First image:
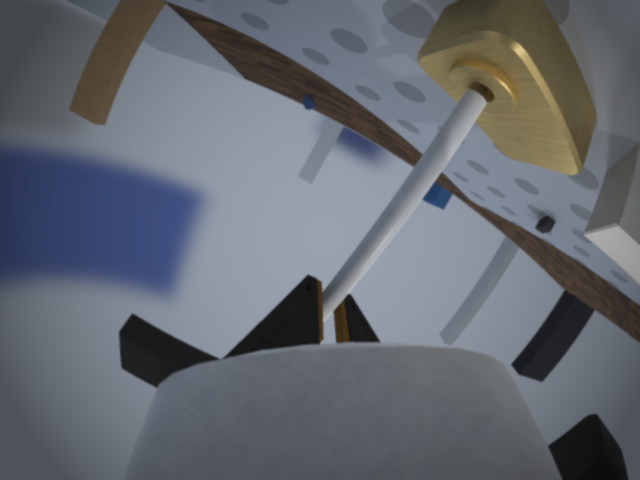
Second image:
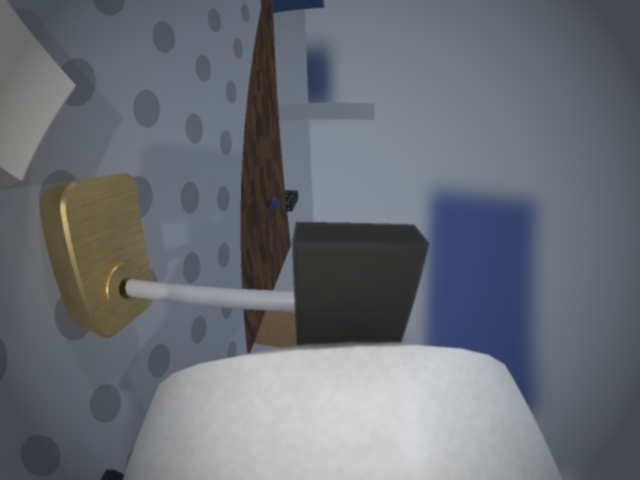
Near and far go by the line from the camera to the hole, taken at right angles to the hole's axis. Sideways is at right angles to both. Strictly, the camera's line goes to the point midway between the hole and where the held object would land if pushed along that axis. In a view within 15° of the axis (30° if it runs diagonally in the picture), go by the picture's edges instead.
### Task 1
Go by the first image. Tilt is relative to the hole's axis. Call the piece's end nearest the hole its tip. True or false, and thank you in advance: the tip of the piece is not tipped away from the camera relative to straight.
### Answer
True
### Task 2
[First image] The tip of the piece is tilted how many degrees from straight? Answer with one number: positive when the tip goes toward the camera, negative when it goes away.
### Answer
+6°
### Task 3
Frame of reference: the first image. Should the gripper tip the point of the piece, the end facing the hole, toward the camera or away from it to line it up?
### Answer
Away from it
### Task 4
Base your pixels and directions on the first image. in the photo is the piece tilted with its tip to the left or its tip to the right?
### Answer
right
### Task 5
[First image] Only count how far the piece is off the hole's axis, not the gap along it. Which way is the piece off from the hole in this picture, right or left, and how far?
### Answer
Left, 0.6 mm
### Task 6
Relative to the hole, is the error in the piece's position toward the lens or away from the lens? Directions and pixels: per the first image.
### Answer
Away from the lens
